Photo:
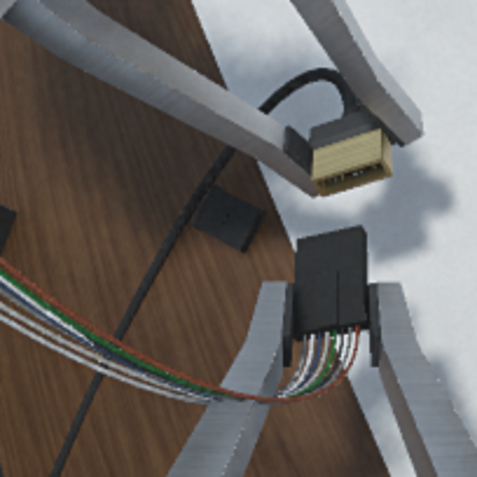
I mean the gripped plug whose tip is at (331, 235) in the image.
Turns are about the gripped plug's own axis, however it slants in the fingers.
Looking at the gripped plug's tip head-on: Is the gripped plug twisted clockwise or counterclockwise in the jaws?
Clockwise
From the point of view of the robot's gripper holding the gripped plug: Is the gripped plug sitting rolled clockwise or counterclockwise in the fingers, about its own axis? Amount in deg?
Counterclockwise, 21 degrees
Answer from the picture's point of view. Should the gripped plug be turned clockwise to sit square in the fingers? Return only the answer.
Yes
